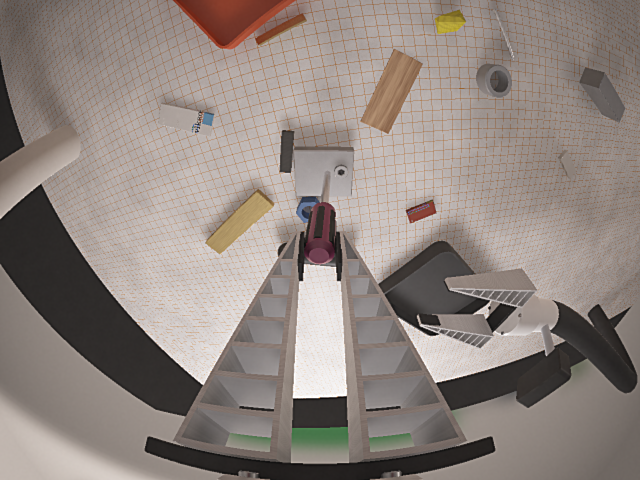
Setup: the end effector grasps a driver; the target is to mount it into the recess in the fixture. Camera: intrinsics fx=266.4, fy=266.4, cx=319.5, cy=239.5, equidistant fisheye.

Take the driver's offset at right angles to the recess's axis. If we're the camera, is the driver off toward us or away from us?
toward us
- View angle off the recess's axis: 23 degrees
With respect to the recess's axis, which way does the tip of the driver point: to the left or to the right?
Right
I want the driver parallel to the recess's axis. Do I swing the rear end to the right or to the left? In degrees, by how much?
2 degrees right
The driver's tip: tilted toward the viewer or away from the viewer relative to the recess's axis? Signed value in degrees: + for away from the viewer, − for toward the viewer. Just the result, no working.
2
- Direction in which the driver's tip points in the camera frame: [0.06, -0.58, 0.81]
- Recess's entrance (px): (341, 172)
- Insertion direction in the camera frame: [0.02, -0.60, 0.80]
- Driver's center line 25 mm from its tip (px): (326, 184)
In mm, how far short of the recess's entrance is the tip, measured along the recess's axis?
Can't tell exactly at this size: about 0 to 24 mm. A closer look would settle it.
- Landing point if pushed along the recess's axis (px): (327, 166)
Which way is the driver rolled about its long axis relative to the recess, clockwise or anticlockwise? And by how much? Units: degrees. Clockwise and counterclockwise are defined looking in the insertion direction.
Can't tell exactly from this view: probably between 27 degrees clockwise and 13 degrees anticlockwise. A closer look or another angle would help.
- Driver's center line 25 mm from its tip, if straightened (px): (327, 184)
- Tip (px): (327, 173)
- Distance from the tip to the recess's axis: 15 mm
